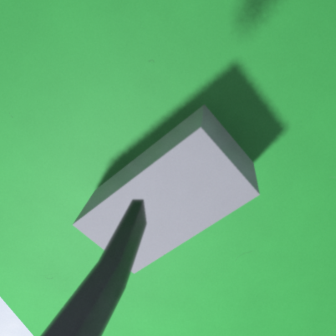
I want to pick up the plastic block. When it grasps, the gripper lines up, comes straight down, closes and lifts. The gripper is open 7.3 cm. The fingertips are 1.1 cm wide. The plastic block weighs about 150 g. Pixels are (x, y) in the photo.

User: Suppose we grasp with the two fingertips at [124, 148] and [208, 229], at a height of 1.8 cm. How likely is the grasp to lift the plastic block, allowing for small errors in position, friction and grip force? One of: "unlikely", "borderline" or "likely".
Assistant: likely
